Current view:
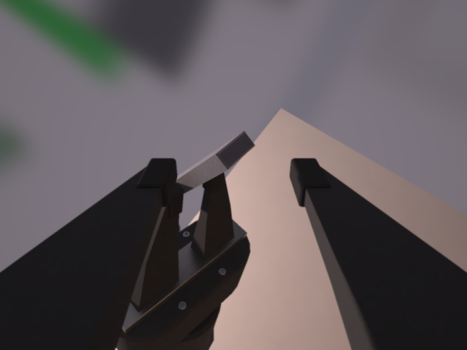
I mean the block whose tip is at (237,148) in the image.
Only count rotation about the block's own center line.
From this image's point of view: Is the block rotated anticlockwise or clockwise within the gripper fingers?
Anticlockwise
